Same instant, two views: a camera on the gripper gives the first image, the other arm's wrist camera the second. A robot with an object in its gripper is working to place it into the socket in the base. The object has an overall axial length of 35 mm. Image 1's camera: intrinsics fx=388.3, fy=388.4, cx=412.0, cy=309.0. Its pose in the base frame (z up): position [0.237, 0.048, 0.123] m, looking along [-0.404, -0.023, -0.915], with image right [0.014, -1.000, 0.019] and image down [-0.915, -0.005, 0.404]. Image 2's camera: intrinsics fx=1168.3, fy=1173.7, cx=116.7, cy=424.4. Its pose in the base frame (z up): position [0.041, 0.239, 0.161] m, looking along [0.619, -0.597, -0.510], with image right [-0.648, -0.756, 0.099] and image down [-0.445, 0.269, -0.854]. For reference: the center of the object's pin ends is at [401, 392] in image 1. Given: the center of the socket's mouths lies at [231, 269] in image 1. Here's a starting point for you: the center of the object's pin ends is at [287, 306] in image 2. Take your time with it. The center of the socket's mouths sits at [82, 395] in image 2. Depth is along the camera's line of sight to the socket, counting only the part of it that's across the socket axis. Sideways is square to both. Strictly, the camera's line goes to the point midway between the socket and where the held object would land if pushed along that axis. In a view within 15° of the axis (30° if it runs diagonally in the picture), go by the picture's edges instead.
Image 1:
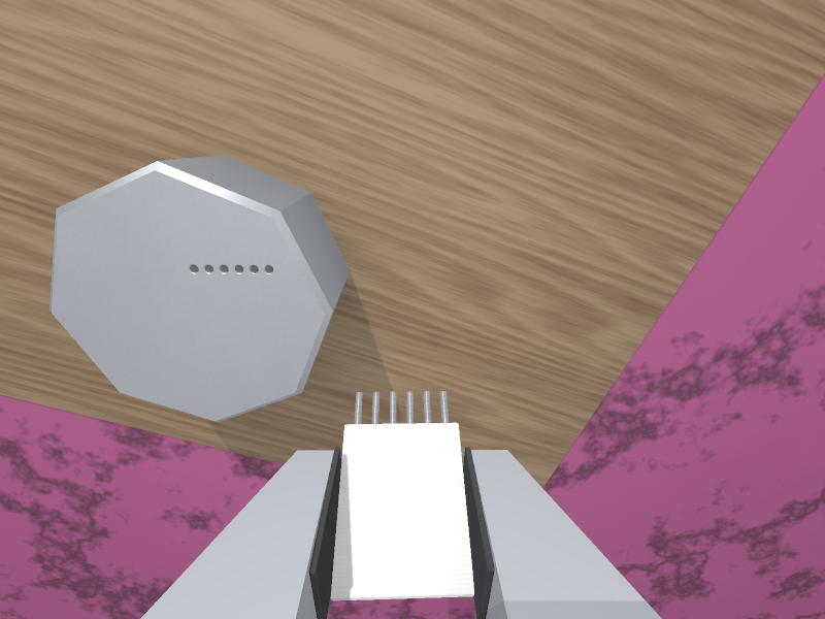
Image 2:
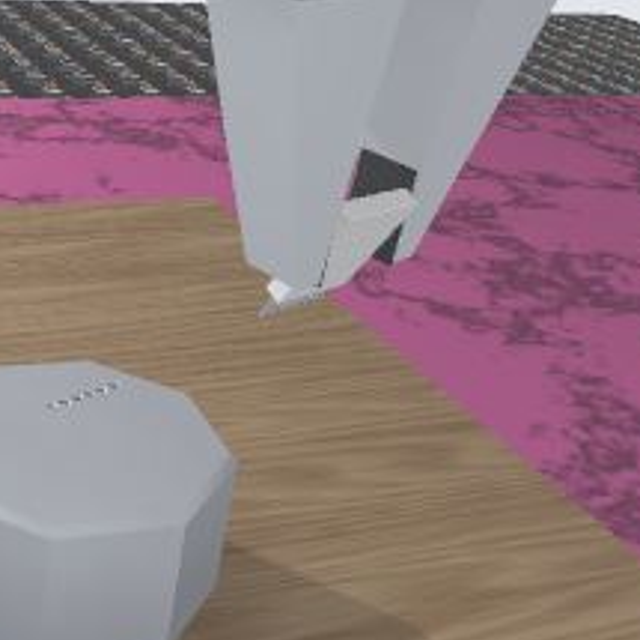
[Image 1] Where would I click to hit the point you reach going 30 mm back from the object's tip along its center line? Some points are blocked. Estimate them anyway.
[402, 563]

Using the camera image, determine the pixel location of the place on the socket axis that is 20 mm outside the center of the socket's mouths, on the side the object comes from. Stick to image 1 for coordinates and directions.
[187, 302]

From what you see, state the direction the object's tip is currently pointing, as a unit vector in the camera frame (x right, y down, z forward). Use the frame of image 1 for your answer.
[-0.02, -0.81, 0.59]

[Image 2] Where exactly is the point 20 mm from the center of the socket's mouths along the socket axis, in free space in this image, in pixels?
[90, 313]

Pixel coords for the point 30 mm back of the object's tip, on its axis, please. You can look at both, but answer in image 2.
[366, 217]

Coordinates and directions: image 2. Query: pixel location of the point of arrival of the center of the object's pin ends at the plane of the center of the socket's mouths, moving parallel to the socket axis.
[272, 388]

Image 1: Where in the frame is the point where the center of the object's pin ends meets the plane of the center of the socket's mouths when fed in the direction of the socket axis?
[402, 344]

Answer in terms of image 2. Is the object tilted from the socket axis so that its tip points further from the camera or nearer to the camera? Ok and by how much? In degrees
Further, 21°

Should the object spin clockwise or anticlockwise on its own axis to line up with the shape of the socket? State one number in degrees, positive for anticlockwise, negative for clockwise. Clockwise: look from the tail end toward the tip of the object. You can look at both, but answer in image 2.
0

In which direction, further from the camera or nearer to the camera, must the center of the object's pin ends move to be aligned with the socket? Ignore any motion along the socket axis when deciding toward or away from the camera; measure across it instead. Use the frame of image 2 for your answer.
Nearer

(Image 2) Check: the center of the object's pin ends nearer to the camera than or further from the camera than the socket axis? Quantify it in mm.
Further, 16 mm
